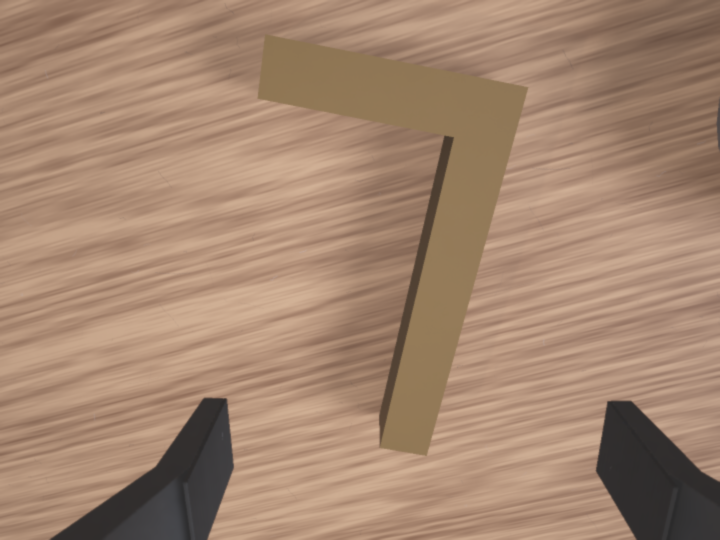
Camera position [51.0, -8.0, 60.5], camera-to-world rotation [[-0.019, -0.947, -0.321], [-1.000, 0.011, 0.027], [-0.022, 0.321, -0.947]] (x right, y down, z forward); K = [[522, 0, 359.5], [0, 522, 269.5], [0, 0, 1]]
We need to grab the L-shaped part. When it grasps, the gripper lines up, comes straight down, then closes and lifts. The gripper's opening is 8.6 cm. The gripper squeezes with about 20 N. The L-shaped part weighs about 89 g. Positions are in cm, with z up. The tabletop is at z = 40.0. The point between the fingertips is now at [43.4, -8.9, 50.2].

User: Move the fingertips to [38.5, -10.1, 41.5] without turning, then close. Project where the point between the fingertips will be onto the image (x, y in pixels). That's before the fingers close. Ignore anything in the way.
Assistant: [426, 405]

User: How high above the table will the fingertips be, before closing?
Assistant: 1.5 cm

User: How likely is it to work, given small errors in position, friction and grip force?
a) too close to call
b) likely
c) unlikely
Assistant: b

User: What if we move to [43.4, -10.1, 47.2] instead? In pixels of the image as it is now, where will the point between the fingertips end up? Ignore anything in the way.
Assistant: [447, 370]
